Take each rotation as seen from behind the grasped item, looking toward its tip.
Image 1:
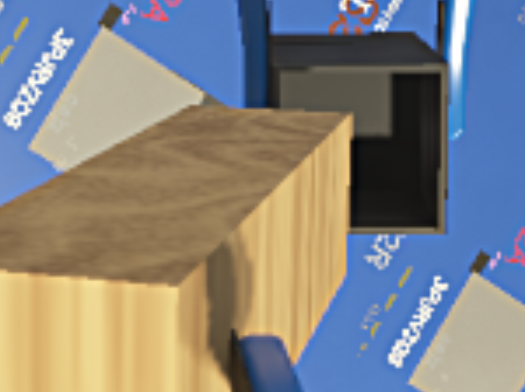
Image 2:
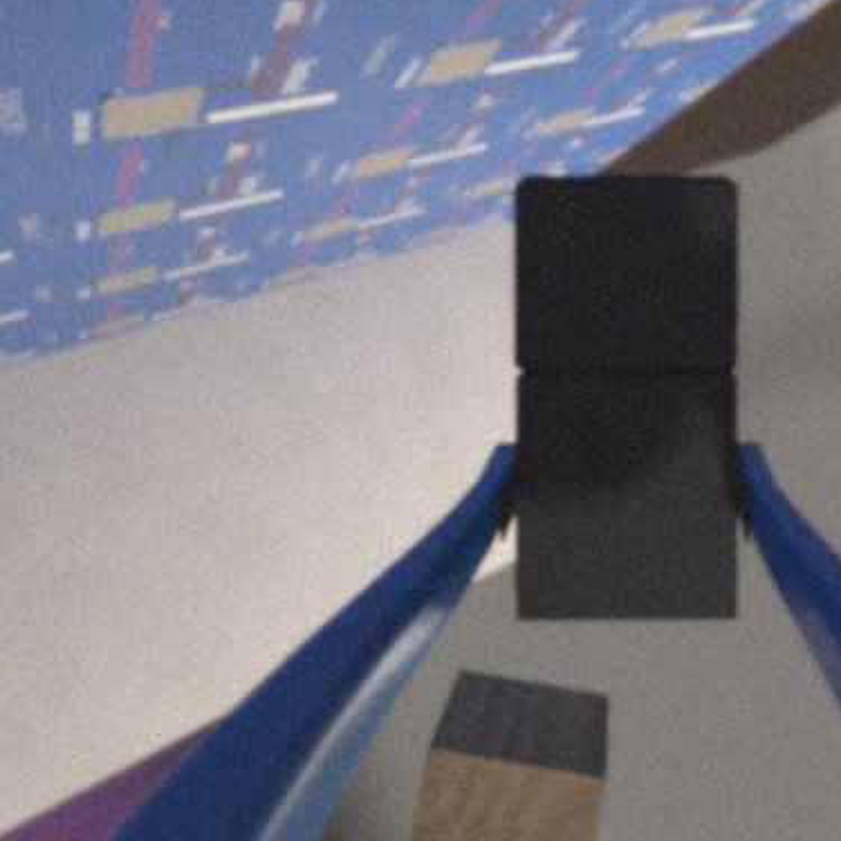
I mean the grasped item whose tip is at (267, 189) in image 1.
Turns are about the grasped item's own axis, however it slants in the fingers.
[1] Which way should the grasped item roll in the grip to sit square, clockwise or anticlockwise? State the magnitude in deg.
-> 0°
